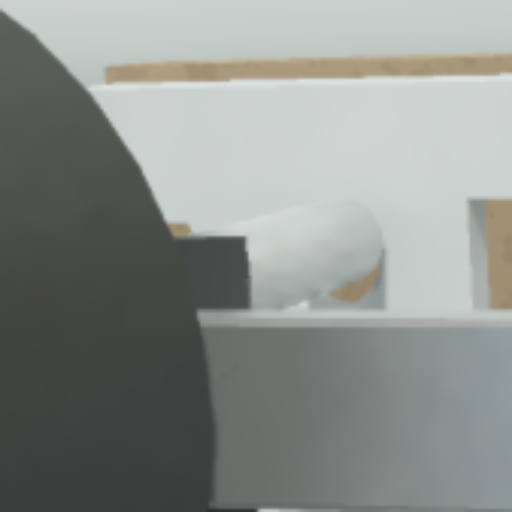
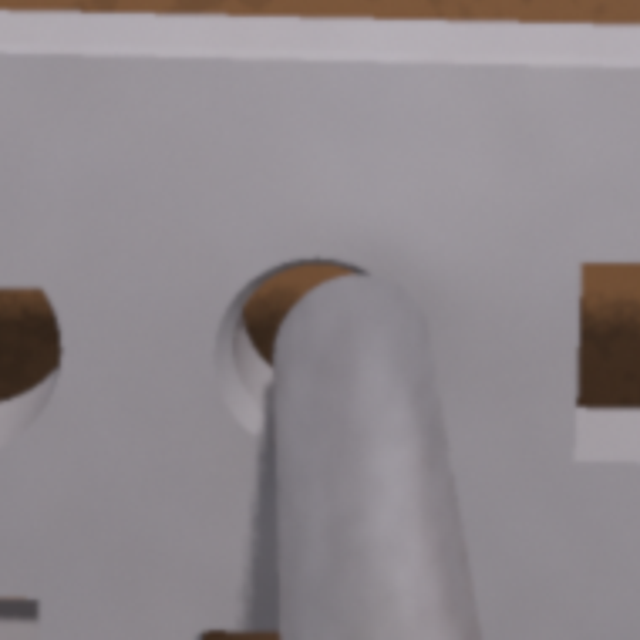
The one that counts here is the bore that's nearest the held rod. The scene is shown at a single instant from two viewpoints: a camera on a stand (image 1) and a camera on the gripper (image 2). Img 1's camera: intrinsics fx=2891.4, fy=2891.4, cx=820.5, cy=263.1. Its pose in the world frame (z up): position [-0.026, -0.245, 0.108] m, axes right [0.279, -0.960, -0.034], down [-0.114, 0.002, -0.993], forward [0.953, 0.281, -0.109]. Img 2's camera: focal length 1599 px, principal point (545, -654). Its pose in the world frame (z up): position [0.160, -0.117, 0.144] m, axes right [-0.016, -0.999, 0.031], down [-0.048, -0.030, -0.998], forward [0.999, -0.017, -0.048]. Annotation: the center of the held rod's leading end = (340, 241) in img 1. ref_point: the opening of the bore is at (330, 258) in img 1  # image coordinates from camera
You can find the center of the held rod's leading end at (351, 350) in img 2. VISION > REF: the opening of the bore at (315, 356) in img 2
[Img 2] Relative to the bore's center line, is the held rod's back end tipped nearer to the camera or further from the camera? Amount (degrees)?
nearer, 2°
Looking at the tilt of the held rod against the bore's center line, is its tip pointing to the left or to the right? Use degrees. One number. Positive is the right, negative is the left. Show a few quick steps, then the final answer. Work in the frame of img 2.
Tip at (351, 350)
10 mm back along its center line: (364, 471)
If it were straight, that would be at (332, 475)
The difference has a component of 30.5 px to the right
At about 18.48 px/mm, that's 30.5 / 18.48 = 1.7 mm
Its back end leans asin(1.7 / 10) = 10° that way, so its tip points to the left
So: -10
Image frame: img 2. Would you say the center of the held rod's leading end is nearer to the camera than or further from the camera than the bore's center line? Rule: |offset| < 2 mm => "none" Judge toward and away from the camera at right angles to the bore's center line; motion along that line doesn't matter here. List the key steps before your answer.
Img 2: tip at (351, 350), bore at (315, 356)
Img 1: tip at (340, 241), bore at (330, 258)
Let g be the gap along the axis, d the offset away from img 2's camera, and s the offset to the right in img 2
s ≈ 2.1 mm
In img 2 it looks -0.6 mm out along the axis: 0.58 g + 0.81 d - 0.01 s = -0.6
In img 1 it looks -1.6 mm across the axis (down is positive): 0.93 d + 0.36 s = -1.6
Solving: g = 2.5 mm, d = -2.5 mm
So: nearer
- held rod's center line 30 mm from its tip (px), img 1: (253, 268)
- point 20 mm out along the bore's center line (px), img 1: (243, 281)
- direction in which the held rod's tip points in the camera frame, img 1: [0.11, -0.10, 0.99]
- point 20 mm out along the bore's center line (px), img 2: (263, 631)
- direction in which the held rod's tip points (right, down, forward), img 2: [-0.18, -0.04, 0.98]
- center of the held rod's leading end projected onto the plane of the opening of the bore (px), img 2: (356, 323)
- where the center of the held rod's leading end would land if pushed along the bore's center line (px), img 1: (350, 238)
